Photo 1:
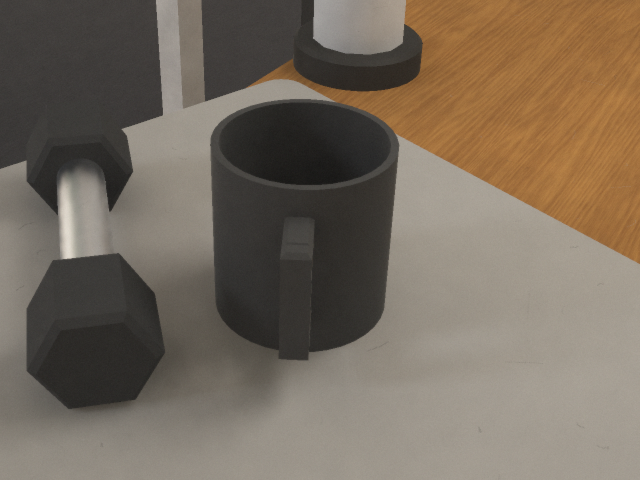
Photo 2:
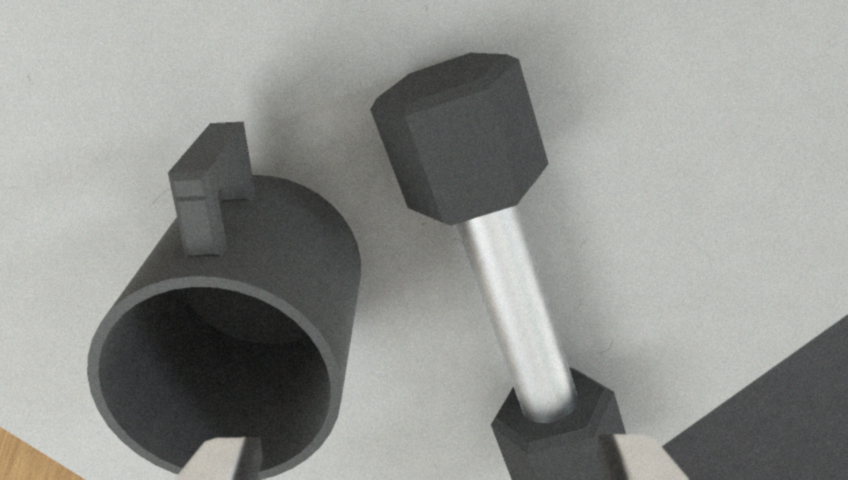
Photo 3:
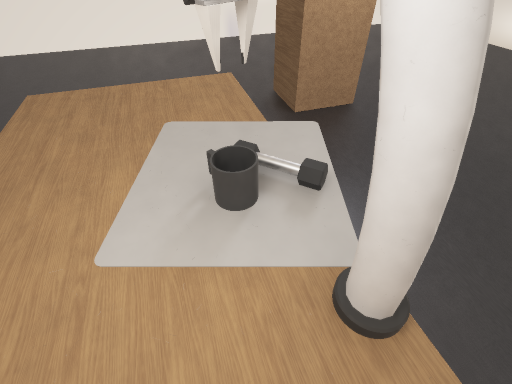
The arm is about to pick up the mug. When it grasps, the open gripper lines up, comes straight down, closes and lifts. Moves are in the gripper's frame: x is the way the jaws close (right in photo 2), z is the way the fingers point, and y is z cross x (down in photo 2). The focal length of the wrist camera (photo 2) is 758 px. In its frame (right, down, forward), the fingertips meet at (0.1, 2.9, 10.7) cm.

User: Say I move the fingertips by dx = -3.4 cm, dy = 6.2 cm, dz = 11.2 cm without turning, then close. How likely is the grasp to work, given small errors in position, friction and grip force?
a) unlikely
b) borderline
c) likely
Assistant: b

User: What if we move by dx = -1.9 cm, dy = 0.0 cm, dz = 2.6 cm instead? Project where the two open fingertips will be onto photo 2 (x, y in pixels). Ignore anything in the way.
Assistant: (180, 344) and (454, 342)

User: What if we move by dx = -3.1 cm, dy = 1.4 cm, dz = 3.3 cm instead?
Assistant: (136, 389) and (386, 387)
